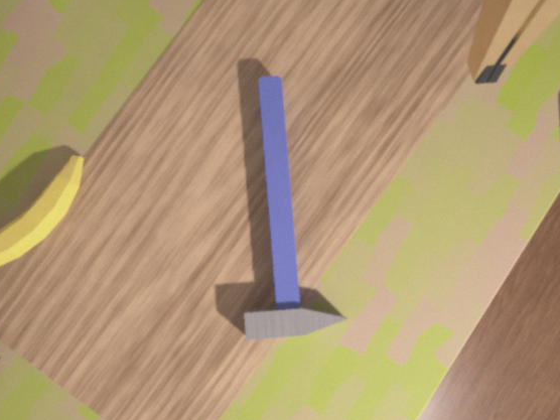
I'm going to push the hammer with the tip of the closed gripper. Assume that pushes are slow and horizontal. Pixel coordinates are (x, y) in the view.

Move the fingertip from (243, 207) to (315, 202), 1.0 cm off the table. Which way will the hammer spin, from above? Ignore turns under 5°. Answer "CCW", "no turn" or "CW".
CW
